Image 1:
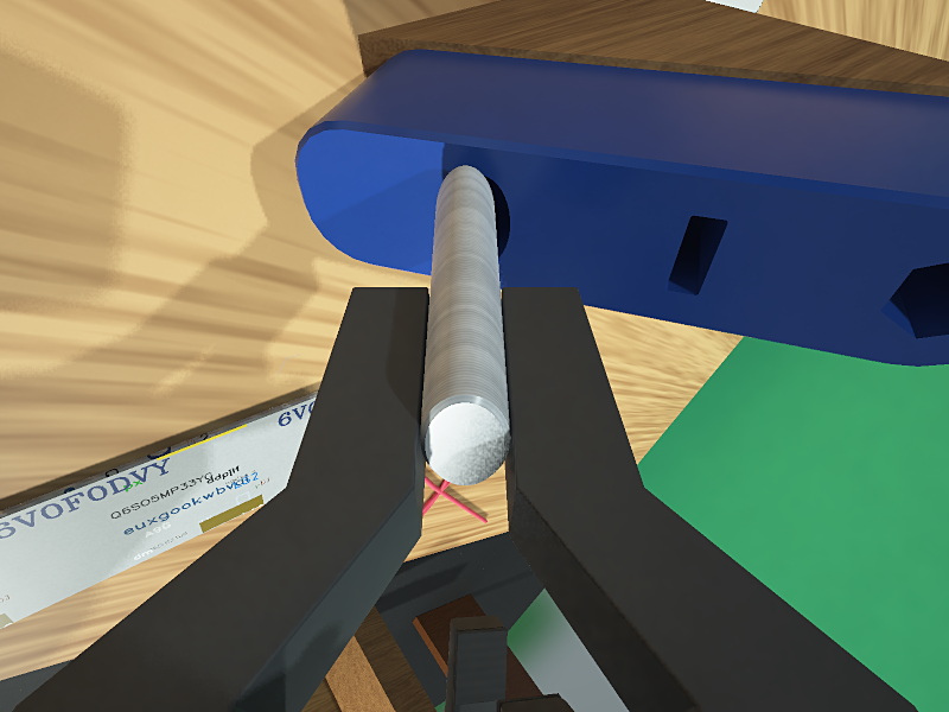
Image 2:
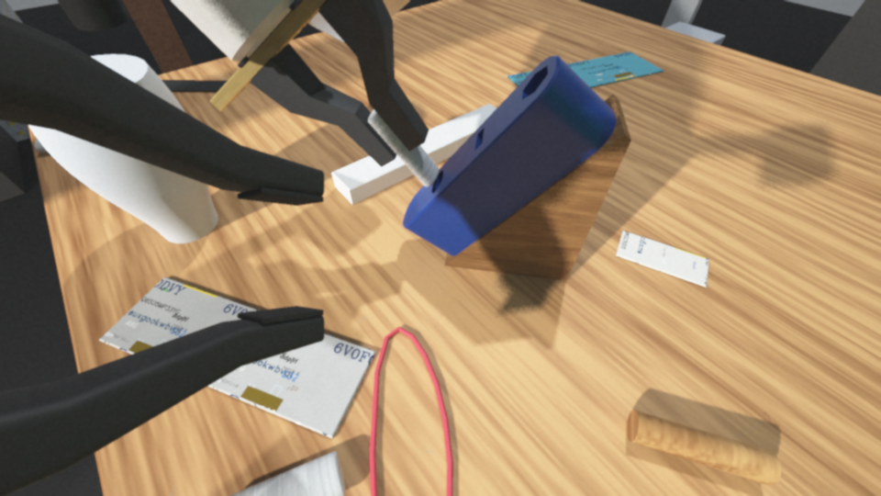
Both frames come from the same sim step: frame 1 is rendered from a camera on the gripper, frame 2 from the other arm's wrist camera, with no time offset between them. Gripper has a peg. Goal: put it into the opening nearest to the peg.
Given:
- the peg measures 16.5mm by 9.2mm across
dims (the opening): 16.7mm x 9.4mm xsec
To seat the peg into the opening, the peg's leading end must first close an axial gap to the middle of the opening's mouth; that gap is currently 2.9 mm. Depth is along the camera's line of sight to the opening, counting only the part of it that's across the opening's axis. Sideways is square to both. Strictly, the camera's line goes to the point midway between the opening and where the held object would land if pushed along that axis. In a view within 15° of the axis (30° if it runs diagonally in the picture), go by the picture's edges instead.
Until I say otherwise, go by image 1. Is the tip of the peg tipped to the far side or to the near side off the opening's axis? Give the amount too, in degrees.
far side, 8°

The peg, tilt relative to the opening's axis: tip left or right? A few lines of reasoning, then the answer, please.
Tip at (465, 213)
30 mm back along its center line: (465, 354)
If it were straight, that would be at (389, 347)
The difference has a component of 69.6 px right
At about 8.4 px/mm, that's 69.6 / 8.4 = 8.3 mm
Its back end leans asin(8.3 / 30) = 16° that way, so its tip points left
So: left

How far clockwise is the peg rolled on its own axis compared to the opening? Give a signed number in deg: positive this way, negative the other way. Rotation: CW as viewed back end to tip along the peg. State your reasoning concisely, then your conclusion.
Across its tip, its midline runs from (439, 213) to (490, 213)
Matched to the opening, that would run from (439, 213) to (490, 212)
So it's rolled about 1° clockwise
So: +1

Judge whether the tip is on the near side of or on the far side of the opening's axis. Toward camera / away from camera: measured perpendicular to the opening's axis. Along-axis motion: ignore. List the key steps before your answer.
Image 1: tip at (465, 213), opening at (482, 222)
Image 2: tip at (432, 177), opening at (437, 181)
Let g be the gap along the axis, d the offset away from image 1's camera, and s the offset to the right in image 1
s ≈ -3.1 mm
In image 1 it looks 0.0 mm out along the axis: 0.6 g + 0.8 d + 0.02 s = 0.0
In image 2 it looks 3.8 mm out along the axis: 0.96 g - 0.13 d - 0.23 s = 3.8
Solving: g = 2.9 mm, d = -2.1 mm
So: near side

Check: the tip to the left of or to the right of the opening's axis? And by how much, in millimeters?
left, 3.1 mm

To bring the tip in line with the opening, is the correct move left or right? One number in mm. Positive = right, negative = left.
+3.1
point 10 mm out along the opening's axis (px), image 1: (463, 258)
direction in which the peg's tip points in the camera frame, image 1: [0.00, -0.74, 0.67]
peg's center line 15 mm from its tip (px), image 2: (414, 155)
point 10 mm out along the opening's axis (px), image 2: (421, 171)
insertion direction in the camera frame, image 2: [0.80, 0.47, 0.37]
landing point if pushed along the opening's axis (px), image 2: (436, 180)
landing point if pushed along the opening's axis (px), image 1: (470, 203)

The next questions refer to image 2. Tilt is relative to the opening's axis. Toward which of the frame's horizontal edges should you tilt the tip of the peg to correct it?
Toward the top edge
